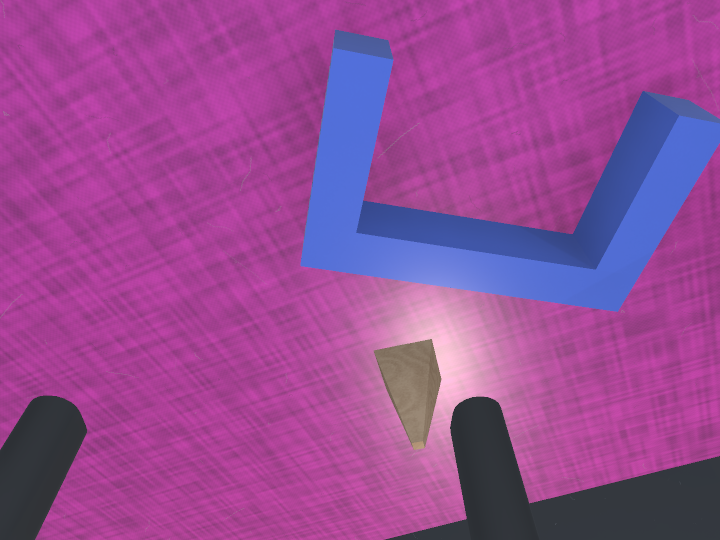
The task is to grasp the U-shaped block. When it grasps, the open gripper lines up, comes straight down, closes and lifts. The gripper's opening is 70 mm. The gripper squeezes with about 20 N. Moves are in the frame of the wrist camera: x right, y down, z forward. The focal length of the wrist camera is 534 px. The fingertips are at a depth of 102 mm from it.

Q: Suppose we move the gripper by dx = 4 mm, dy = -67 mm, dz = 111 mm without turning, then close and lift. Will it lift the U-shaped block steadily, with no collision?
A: Yes

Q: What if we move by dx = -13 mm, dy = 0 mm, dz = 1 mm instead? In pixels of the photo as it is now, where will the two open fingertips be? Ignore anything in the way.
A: (20, 417) and (385, 417)

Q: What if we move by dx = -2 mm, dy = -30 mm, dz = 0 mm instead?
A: (71, 261) and (439, 264)

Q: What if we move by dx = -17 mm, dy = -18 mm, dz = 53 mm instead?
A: (120, 304) and (363, 306)

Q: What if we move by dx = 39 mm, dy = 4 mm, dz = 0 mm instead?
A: (289, 440) and (653, 440)

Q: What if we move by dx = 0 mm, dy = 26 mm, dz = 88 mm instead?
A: (212, 423) and (409, 423)

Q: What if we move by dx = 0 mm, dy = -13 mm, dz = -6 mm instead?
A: (65, 356) and (457, 358)

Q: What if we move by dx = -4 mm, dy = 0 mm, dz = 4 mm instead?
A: (74, 413) and (429, 414)
